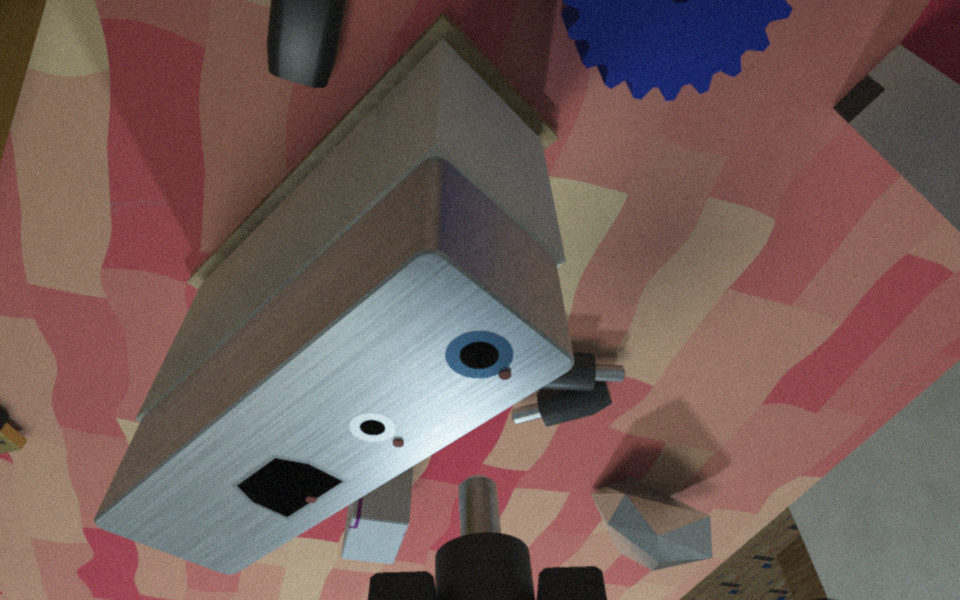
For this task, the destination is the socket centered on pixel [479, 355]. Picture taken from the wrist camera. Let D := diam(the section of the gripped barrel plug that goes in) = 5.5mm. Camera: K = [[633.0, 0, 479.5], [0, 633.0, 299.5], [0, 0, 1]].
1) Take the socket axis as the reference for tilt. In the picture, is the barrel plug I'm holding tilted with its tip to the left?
Yes

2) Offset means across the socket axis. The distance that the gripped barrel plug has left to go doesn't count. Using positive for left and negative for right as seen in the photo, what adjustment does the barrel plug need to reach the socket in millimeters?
-0.7 mm

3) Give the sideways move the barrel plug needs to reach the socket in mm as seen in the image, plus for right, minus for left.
+0.7 mm

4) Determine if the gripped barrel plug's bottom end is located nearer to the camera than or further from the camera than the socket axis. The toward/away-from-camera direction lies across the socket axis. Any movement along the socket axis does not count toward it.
Further

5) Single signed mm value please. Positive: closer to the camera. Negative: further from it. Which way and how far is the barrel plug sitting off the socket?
-9.6
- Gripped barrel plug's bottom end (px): [477, 482]
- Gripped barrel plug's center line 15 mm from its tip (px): [484, 586]
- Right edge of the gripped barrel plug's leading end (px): [490, 481]
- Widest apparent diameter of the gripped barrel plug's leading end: 27 px
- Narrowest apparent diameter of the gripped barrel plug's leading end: 15 px
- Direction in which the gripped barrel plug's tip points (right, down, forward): [-0.06, -0.66, 0.75]
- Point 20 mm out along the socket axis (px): [482, 467]
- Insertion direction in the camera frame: [-0.02, -0.66, 0.75]
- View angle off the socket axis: 46°
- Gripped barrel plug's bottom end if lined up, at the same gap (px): [481, 442]
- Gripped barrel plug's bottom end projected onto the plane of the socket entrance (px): [475, 396]
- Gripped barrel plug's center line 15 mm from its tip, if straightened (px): [479, 587]
